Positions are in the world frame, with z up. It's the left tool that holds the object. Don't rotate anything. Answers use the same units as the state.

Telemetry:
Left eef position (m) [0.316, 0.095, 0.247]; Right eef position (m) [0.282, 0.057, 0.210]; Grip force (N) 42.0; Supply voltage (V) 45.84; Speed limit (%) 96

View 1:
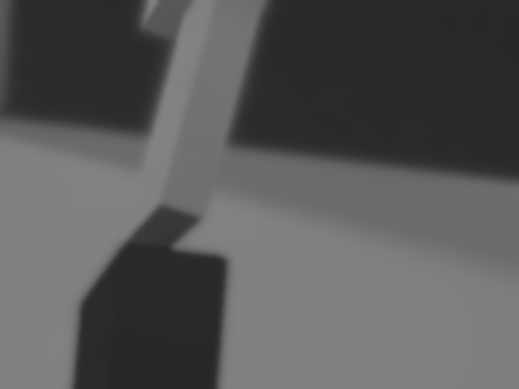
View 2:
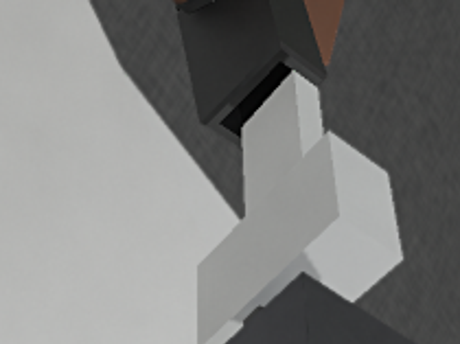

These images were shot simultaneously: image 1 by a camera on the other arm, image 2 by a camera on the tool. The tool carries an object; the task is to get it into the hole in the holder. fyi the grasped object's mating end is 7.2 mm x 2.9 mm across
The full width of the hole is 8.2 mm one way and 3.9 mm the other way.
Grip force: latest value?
42.0 N
